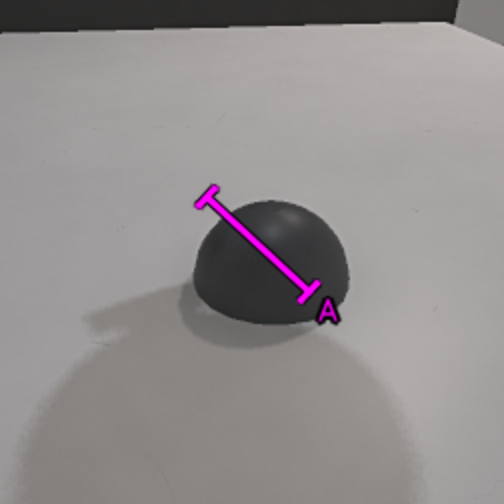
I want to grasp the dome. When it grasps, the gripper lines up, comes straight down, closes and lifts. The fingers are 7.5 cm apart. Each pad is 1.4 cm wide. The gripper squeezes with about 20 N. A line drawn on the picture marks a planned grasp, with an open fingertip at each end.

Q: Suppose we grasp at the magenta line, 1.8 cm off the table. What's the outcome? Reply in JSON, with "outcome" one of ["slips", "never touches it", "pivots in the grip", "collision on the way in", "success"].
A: {"outcome": "slips"}
